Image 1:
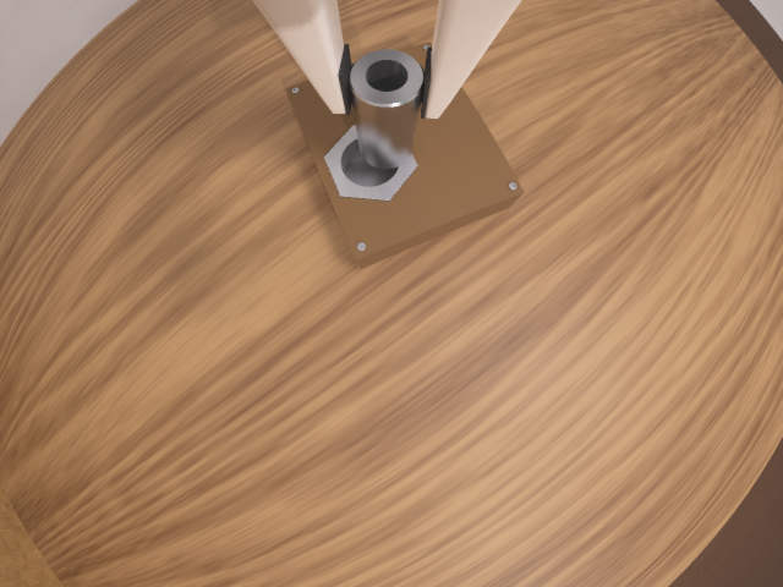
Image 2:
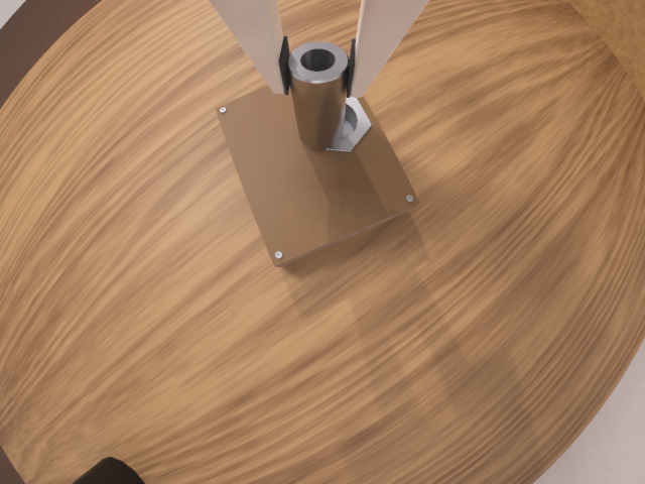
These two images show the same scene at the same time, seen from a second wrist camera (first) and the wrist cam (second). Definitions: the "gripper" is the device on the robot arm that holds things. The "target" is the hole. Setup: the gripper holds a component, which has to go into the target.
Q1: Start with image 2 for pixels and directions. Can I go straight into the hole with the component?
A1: Not yet. Tilt the component's back end 4° closer to the camera, pivoting on its bottom. Move the component 8.4 mm right and 9.2 mm farther from the camera. Then push it straight in.
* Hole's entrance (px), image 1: (370, 160)
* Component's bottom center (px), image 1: (386, 145)
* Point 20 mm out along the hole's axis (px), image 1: (367, 142)
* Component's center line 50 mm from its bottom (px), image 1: (386, 96)
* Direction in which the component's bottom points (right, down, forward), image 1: [-0.04, 0.01, 1.00]
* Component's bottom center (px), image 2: (320, 130)
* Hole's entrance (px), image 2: (333, 119)
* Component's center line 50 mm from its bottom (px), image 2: (318, 80)
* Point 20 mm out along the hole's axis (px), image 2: (334, 104)
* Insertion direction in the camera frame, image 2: [-0.02, 0.08, 1.00]
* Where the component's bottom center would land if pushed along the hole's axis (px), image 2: (320, 131)
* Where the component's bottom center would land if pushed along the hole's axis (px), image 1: (386, 146)
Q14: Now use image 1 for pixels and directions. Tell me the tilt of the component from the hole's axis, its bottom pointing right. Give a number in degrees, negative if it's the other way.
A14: -1
